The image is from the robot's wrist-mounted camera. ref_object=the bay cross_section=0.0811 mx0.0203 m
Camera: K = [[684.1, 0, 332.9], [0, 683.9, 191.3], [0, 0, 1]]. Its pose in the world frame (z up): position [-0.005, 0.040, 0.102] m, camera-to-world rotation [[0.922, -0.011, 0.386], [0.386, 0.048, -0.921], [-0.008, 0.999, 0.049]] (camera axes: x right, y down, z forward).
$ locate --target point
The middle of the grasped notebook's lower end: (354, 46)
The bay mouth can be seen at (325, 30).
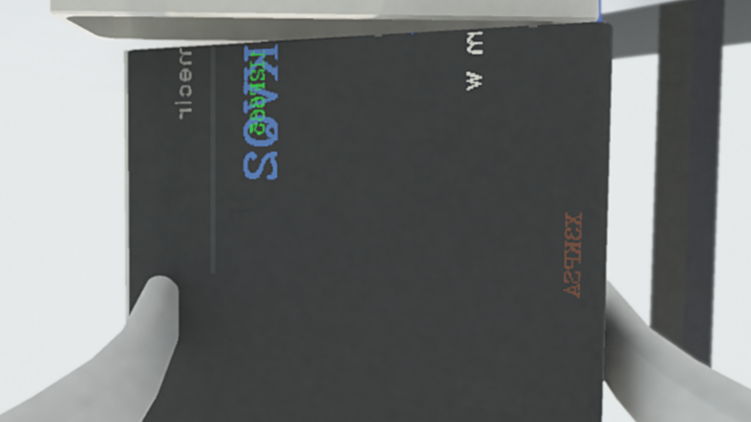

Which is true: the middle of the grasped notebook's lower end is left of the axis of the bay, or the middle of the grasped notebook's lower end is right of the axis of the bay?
Right
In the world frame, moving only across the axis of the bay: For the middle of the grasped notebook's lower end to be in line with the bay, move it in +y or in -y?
-y
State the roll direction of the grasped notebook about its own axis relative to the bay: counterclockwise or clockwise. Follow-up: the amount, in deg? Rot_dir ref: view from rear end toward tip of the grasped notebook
Counterclockwise, 22°
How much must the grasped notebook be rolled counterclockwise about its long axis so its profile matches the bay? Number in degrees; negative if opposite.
-22
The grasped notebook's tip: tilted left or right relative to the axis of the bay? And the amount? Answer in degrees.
0°
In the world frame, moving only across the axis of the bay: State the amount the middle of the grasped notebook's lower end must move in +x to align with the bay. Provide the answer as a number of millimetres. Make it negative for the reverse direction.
-4.4
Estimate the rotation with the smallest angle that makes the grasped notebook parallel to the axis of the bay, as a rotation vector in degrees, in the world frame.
[0, 0, 0]
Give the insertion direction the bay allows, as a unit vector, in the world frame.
[0.00, 0.00, -1.00]
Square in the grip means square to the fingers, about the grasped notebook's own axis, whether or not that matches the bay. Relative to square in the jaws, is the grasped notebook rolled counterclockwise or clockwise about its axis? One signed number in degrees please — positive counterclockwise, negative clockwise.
22
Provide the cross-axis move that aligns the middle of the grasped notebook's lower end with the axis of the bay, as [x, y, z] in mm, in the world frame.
[-4.4, -2.0, 0.0]
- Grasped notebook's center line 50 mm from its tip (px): (351, 340)
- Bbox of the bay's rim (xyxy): [59, 15, 589, 43]
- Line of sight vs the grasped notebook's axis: 81°
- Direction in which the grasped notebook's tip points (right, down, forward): [0.01, -1.00, -0.05]
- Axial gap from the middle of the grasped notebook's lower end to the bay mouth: 2.6 mm
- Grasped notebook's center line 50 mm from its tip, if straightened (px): (351, 340)
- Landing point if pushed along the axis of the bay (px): (354, 31)
